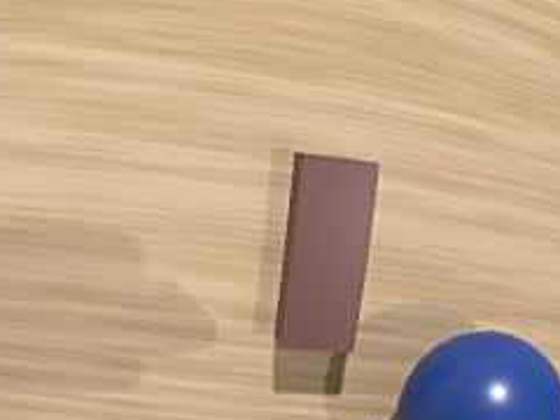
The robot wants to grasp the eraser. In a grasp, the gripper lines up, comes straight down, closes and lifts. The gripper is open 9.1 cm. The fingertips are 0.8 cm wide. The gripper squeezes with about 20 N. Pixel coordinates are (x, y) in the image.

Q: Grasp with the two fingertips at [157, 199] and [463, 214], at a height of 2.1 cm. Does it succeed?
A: No.
